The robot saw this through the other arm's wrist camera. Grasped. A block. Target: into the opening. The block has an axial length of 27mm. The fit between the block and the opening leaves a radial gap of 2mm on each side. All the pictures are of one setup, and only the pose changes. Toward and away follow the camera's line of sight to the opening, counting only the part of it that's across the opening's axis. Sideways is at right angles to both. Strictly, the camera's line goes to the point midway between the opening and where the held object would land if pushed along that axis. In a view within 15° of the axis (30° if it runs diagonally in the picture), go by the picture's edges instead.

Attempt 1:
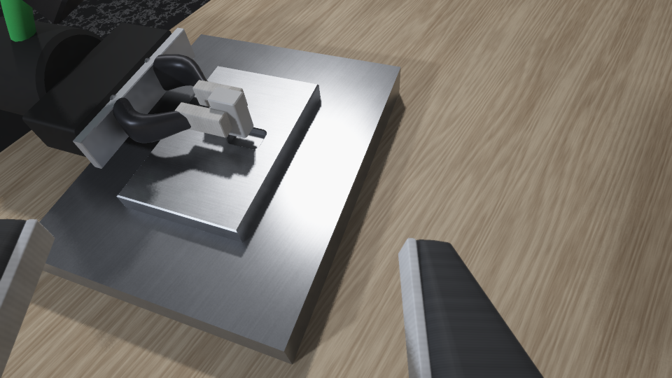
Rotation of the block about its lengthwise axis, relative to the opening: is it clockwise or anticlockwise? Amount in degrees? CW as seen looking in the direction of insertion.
0°
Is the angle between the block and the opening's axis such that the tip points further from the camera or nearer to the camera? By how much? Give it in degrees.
0°
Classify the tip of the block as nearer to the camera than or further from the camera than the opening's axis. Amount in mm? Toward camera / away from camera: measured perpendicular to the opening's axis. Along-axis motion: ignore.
further, 3.0 mm
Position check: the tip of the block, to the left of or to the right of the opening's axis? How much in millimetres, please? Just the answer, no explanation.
left, 3.4 mm
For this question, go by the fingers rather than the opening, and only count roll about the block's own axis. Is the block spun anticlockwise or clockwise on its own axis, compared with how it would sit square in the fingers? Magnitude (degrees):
0°
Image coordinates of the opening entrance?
(246, 136)
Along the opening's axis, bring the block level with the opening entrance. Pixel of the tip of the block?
(239, 135)

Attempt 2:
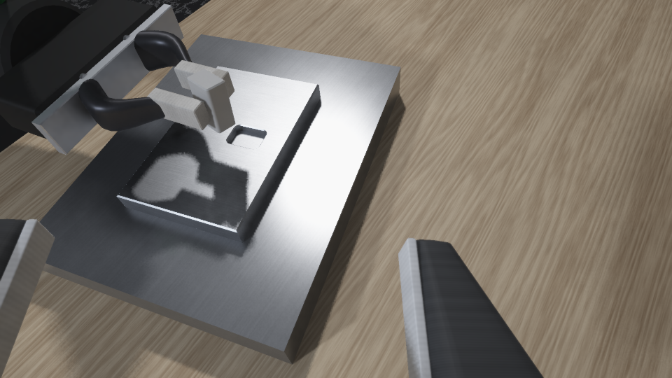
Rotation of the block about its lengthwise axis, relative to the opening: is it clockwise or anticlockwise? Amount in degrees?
clockwise, 23°
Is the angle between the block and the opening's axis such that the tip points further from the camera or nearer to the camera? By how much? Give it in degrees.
nearer, 6°
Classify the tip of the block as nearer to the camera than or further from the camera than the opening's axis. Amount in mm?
nearer, 11.1 mm
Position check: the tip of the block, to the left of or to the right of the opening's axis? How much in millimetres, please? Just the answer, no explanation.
left, 11.9 mm
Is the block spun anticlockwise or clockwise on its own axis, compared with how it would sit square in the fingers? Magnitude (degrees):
clockwise, 19°
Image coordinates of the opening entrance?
(246, 136)
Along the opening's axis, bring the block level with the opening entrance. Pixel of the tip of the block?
(232, 155)

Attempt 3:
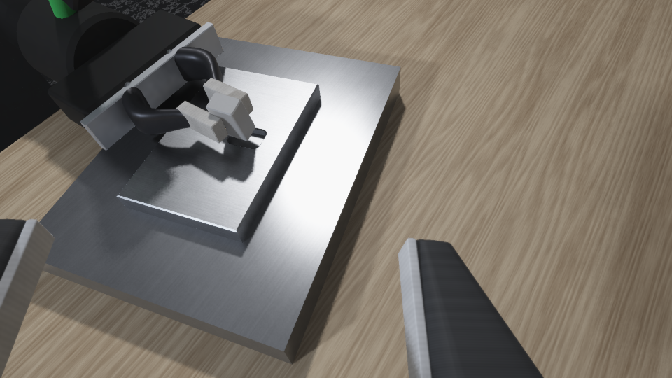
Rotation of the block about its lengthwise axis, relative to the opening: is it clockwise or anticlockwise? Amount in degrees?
clockwise, 4°
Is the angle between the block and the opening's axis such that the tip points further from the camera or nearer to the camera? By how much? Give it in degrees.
further, 8°
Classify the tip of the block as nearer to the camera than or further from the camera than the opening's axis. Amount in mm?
further, 2.2 mm
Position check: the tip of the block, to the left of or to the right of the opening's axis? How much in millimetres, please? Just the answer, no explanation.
left, 2.4 mm
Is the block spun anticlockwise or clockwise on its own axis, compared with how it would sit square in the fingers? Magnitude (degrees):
anticlockwise, 11°
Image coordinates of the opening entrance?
(246, 136)
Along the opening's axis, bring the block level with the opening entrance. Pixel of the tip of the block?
(241, 135)

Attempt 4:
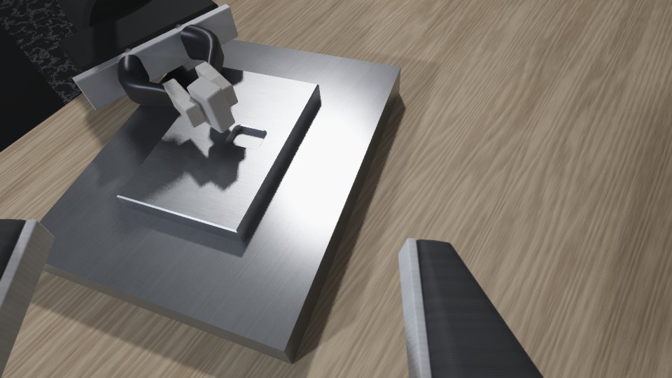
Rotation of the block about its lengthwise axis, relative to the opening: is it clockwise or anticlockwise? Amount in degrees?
clockwise, 20°
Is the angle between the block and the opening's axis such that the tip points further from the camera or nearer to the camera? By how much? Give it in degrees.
further, 1°
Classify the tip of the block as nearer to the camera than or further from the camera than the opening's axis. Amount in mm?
further, 5.7 mm
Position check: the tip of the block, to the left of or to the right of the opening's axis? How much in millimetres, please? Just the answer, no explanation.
left, 11.6 mm
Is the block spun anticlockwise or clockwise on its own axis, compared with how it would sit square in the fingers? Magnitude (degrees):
anticlockwise, 10°
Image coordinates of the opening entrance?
(246, 136)
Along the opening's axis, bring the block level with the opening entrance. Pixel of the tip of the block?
(225, 136)

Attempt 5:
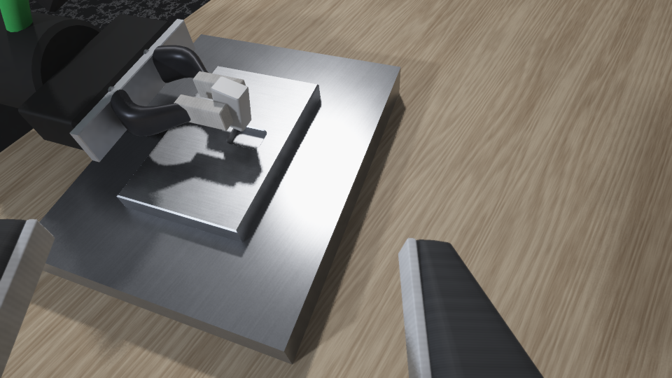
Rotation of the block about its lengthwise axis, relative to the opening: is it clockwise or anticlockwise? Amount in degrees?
clockwise, 4°
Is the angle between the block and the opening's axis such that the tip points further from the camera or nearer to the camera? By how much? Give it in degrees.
further, 8°
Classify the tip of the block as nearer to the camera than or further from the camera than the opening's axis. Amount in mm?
further, 3.4 mm
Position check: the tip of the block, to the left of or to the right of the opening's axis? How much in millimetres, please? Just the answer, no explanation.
left, 3.4 mm
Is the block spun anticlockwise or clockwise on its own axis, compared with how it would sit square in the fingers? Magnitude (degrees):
clockwise, 3°
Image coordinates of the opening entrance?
(246, 136)
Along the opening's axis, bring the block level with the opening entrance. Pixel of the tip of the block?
(239, 134)

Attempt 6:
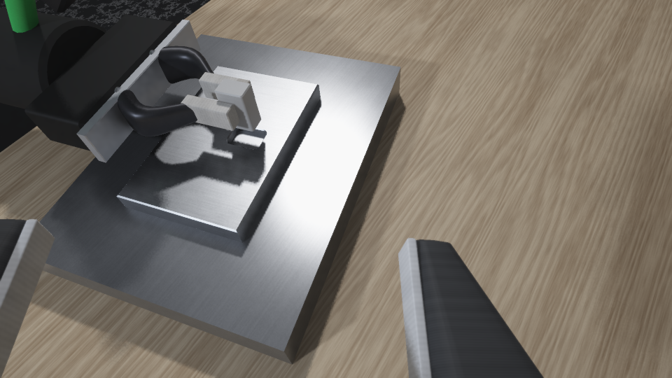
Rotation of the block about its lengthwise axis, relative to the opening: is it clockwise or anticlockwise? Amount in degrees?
0°
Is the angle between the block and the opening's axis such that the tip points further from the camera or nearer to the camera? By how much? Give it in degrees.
0°
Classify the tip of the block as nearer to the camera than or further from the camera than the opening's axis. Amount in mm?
further, 0.2 mm
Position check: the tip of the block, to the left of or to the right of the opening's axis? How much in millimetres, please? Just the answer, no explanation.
right, 1.8 mm
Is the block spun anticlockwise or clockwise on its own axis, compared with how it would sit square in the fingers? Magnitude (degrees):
0°
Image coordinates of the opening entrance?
(246, 136)
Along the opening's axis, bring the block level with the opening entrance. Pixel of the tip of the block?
(249, 135)

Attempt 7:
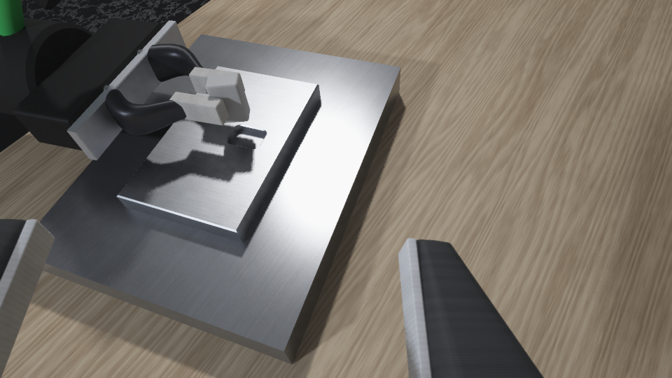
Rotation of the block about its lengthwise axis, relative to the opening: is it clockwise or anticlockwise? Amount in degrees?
anticlockwise, 22°
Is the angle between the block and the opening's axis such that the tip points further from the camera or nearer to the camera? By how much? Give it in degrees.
nearer, 2°
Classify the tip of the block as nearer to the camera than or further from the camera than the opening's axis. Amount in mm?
further, 7.3 mm
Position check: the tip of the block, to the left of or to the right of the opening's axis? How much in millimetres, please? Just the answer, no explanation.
left, 2.2 mm
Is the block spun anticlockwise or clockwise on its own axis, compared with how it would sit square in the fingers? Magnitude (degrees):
anticlockwise, 19°
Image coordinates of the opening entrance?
(246, 136)
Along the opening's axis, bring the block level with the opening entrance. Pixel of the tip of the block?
(240, 129)

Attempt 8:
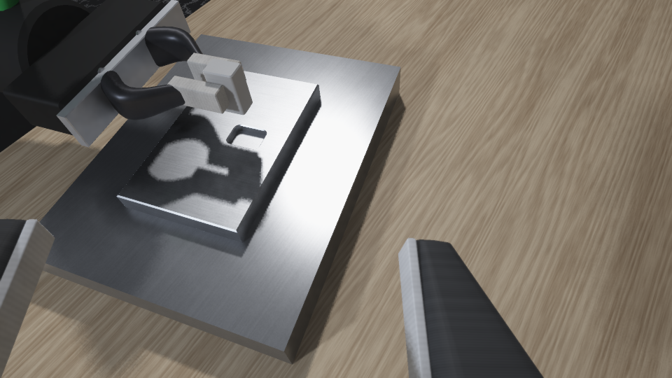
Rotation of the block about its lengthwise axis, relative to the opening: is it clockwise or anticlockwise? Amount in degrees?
0°
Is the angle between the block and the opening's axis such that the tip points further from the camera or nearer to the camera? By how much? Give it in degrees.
0°
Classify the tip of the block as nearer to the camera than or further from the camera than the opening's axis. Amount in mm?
0.0 mm
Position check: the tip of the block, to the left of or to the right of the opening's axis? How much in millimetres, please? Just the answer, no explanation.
0.0 mm
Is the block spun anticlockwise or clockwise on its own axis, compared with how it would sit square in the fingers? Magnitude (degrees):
0°
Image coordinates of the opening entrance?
(246, 136)
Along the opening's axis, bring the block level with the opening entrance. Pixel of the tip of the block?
(246, 136)
